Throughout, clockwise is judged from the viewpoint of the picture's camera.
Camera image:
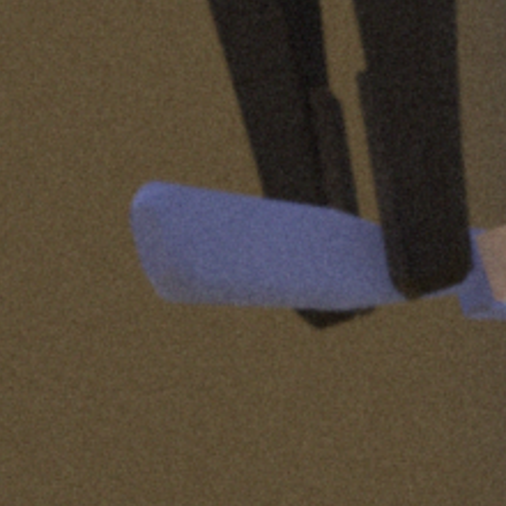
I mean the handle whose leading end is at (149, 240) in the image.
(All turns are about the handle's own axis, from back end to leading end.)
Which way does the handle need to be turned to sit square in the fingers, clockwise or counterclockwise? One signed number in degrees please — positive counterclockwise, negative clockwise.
0
